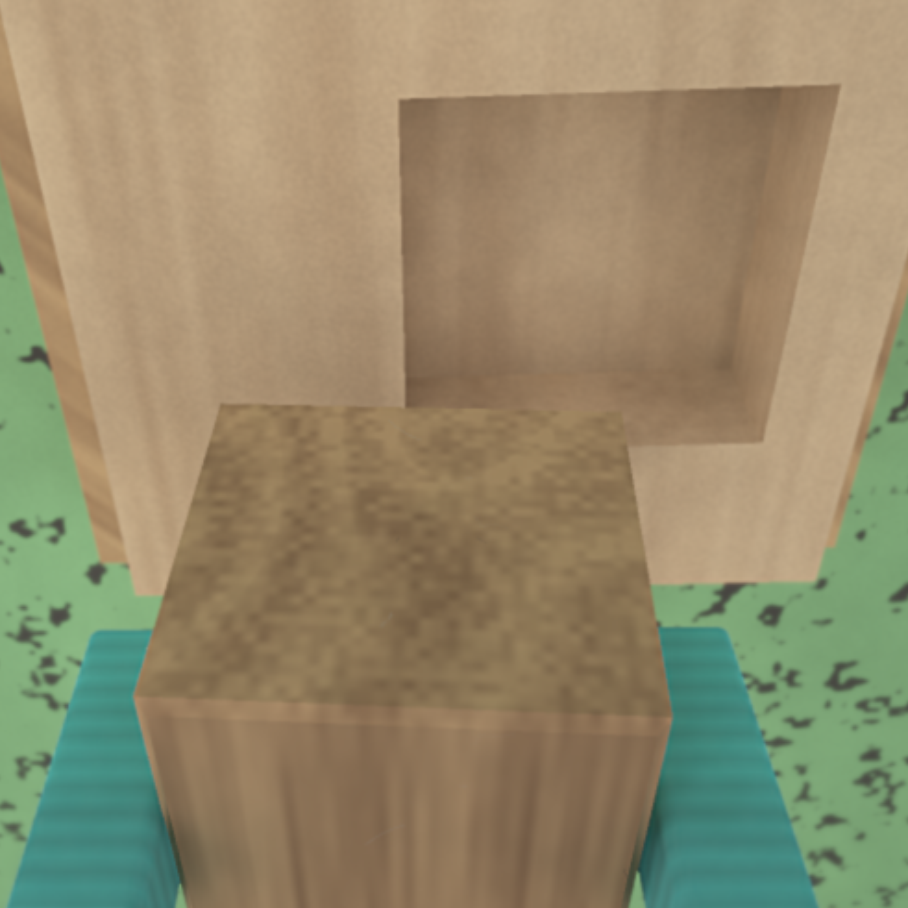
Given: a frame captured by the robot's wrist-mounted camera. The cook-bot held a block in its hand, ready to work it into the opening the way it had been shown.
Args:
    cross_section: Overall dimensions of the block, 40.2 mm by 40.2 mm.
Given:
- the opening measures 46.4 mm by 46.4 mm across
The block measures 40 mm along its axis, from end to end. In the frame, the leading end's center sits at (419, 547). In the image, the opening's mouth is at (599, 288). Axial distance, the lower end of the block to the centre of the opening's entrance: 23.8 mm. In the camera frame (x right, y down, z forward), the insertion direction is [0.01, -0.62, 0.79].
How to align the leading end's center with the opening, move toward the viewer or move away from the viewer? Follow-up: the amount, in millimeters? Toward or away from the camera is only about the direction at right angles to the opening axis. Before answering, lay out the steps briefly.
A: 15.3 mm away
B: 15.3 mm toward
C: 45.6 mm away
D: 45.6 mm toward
Leading end at (419, 547), opening at (599, 288)
Gap along the axis ≈ 23.8 mm
Pushed straight in, it lands at (414, 426)
Its miss has a component of 104.8 px away from the viewer
Scale that way ≈ 6.87 px/mm
Offset = 104.8 / 6.87 = 15.3 mm
Final answer: B
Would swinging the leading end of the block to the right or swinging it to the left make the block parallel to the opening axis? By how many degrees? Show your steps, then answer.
Leading end at (419, 547)
30 mm back along its center line: (406, 769)
If it were straight, that would be at (426, 764)
The difference has a component of 21.8 px to the left
At about 10.8 px/mm, that's 21.8 / 10.8 = 2.0 mm
Its tail end leans asin(2.0 / 30) = 4° that way, so its leading end points to the right
Final answer: left, 4 deg
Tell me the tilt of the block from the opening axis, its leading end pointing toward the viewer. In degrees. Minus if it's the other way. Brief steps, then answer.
If it were straight, the block would be seen about 41° from end-on
It's seen about 43° from end-on
Its tail end leans 43 - 41 = 2° away from the viewer, so its leading end points toward the viewer
Final answer: 2
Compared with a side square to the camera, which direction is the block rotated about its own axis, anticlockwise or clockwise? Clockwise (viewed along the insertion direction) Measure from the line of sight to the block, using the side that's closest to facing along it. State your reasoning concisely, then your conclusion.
Across its leading end, its midline runs from (250, 542) to (590, 552)
Square to the camera, that would run from (250, 537) to (590, 557)
So it's rolled about 2° anticlockwise
Final answer: anticlockwise
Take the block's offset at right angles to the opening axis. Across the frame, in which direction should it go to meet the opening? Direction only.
right
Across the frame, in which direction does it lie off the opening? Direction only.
left
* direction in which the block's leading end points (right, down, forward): [0.07, -0.64, 0.76]
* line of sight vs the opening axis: 30 deg
